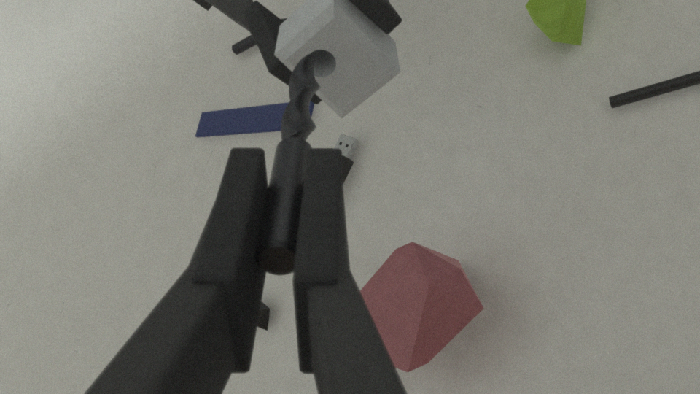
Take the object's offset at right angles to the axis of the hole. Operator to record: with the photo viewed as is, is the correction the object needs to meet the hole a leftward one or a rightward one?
Rightward

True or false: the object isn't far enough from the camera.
True

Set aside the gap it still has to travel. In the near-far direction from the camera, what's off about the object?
It's too near the camera.

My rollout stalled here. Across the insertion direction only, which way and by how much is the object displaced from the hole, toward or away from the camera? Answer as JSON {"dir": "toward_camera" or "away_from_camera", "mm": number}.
{"dir": "toward_camera", "mm": 2.5}

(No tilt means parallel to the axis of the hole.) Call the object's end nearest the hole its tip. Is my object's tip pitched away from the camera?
Yes.

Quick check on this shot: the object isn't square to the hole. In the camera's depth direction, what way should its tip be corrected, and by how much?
Toward the camera, 2°

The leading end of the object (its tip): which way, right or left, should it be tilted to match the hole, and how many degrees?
Left, 2°

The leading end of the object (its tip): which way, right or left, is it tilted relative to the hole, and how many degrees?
Right, 2°

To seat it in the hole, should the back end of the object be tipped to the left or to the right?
right
